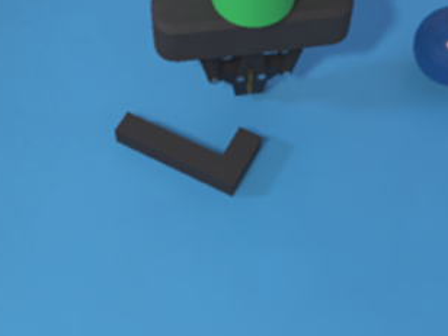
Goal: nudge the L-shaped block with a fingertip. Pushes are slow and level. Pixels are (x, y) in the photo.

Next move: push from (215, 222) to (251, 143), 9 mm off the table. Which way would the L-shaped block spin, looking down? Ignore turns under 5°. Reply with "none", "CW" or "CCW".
CCW
